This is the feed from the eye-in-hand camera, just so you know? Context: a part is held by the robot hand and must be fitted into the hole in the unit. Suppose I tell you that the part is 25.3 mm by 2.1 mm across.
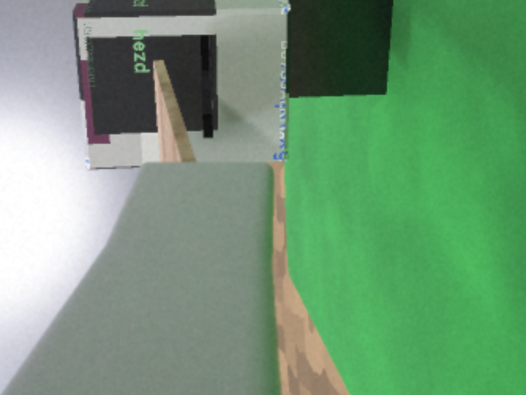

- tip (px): [161, 115]
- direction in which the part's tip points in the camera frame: [-0.24, -0.26, 0.93]
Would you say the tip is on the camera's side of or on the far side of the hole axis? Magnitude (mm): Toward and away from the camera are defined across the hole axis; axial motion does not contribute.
far side, 3.2 mm
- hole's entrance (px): [207, 87]
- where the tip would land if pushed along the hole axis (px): [163, 100]
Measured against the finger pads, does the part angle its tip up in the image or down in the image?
down
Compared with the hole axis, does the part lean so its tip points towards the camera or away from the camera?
away
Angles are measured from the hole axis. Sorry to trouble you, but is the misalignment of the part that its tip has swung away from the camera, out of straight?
Yes
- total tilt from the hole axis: 9 degrees
